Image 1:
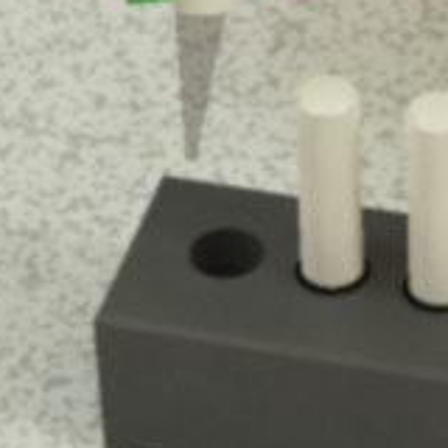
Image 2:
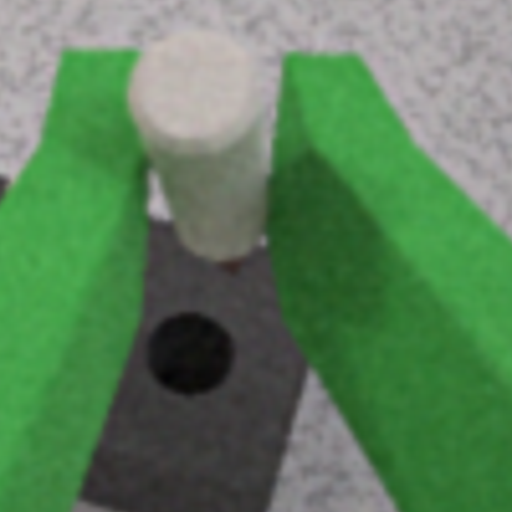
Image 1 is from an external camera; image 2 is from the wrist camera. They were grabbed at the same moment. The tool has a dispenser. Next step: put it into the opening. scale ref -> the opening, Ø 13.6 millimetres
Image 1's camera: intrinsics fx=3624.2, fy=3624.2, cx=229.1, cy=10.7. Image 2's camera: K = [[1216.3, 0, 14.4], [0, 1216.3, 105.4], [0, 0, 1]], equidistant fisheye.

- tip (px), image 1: (190,159)
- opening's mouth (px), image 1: (226,253)
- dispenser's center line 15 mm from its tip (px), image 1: (195,81)
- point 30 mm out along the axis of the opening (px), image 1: (218,123)
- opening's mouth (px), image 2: (190,353)
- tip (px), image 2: (233,269)
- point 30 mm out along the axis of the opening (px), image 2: (197,269)
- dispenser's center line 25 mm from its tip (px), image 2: (224,224)
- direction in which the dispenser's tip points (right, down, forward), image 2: [0.22, 0.34, 0.92]
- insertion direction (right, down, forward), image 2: [0.10, 0.54, 0.83]
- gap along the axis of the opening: 24.3 mm
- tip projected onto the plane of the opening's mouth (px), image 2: (223,337)
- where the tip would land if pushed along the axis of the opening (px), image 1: (197,264)
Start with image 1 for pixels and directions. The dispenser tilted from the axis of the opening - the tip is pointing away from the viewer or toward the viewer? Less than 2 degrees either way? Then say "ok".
toward
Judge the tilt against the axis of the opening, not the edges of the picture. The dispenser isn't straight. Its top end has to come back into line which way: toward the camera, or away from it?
toward
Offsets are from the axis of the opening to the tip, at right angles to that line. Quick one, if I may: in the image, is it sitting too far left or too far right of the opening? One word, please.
left
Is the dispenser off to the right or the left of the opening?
It's off to the left.
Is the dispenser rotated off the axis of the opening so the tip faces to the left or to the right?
left
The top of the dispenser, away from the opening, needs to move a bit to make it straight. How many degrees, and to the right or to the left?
7° to the left
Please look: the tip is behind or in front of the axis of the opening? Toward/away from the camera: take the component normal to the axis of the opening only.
in front
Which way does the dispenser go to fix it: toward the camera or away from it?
Away from the camera, 2.5 mm.
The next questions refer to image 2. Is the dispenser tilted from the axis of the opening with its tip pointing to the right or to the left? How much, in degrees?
5 degrees right
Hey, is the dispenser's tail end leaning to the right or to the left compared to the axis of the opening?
left
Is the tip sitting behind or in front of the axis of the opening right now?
behind
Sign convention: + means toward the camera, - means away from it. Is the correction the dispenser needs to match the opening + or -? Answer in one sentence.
The correction is +.
